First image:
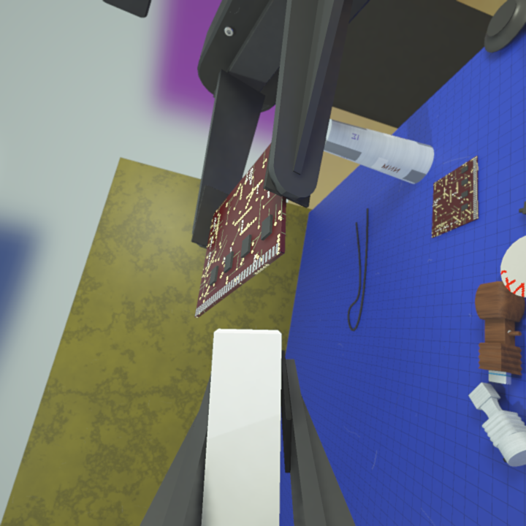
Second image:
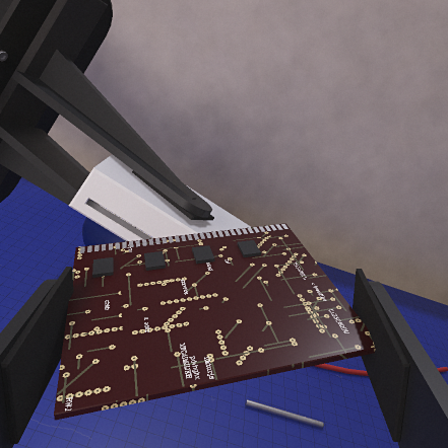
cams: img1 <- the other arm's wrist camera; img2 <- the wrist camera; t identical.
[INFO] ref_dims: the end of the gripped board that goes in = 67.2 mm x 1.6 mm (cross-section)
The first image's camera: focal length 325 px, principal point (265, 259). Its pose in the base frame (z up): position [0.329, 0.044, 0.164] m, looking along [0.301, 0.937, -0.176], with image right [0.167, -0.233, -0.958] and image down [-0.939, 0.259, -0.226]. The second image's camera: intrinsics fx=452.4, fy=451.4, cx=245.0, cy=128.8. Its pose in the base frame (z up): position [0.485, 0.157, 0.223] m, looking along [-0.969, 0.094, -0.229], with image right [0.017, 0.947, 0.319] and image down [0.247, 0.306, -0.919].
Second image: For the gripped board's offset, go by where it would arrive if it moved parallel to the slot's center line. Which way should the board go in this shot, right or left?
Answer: It should go left.
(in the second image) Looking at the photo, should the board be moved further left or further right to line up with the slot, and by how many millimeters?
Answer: Further left, 4.8 mm
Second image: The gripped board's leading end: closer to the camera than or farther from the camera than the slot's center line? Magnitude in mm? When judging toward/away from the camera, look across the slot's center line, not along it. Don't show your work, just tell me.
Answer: 12.7 mm closer
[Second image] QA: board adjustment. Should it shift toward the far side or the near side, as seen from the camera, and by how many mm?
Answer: Far side, 12.7 mm
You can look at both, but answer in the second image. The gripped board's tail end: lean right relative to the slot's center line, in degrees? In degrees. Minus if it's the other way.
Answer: +15
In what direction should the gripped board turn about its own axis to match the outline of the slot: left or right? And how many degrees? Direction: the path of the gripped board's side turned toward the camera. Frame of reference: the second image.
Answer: 34° right
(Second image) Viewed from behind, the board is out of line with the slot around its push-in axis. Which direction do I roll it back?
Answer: Clockwise
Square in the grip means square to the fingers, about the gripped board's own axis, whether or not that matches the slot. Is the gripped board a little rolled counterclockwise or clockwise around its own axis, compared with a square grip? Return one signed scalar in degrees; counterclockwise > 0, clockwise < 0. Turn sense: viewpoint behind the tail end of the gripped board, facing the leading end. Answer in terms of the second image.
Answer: 0
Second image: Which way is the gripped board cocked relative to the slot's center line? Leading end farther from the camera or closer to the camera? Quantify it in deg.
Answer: 7° closer
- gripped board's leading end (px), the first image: (230, 292)
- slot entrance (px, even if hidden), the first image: (266, 337)
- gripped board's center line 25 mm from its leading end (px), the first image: (237, 237)
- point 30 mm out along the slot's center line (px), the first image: (268, 256)
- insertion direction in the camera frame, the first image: [-0.03, 0.96, -0.27]
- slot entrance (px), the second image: (169, 251)
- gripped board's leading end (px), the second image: (187, 236)
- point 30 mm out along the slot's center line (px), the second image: (158, 291)
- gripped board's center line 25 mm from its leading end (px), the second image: (202, 281)
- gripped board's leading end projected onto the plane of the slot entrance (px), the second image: (190, 221)
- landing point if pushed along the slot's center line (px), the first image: (228, 336)
